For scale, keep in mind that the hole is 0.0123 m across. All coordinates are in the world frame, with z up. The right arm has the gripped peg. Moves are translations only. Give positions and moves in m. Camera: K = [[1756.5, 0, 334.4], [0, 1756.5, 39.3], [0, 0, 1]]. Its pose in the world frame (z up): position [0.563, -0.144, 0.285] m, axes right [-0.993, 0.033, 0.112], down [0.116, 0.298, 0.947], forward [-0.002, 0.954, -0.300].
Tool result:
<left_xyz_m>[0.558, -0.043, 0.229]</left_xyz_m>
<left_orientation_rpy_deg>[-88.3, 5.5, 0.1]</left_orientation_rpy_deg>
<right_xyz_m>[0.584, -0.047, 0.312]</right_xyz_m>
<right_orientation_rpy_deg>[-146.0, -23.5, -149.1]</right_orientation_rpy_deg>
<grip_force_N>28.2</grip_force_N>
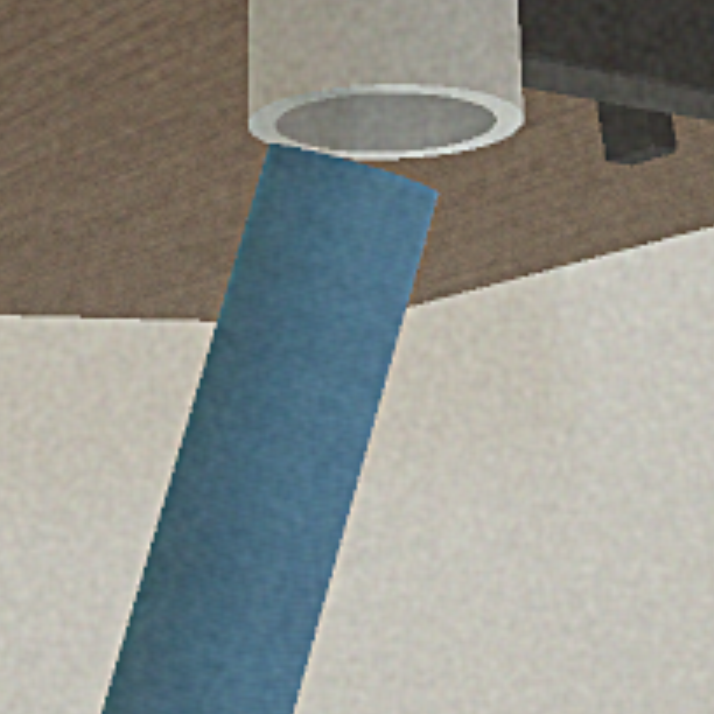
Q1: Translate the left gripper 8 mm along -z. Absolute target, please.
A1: [0.558, -0.043, 0.221]
